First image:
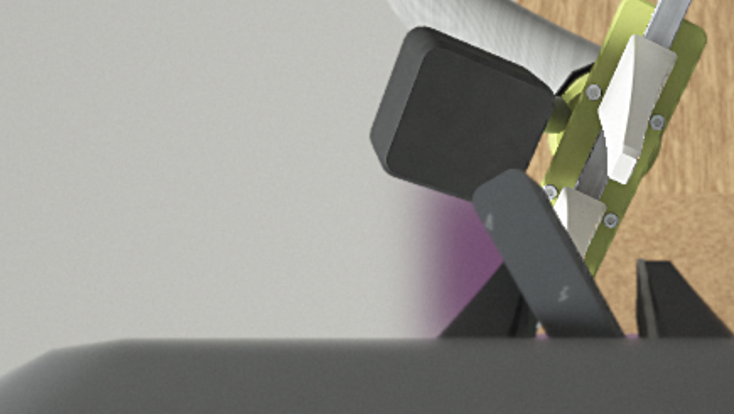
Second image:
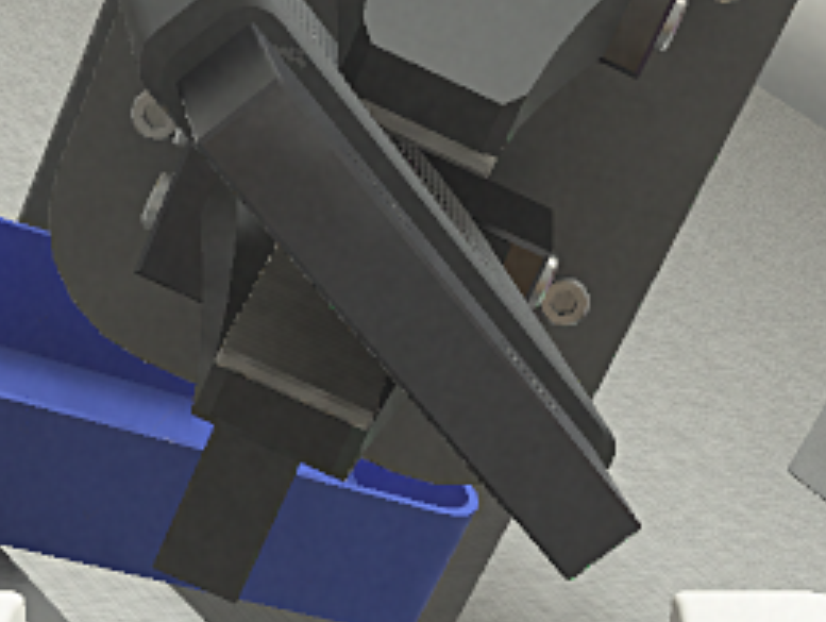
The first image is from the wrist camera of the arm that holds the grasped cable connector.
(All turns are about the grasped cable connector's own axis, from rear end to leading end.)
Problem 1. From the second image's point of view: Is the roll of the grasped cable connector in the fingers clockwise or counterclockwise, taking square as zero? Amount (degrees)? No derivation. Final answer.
Clockwise, 29°
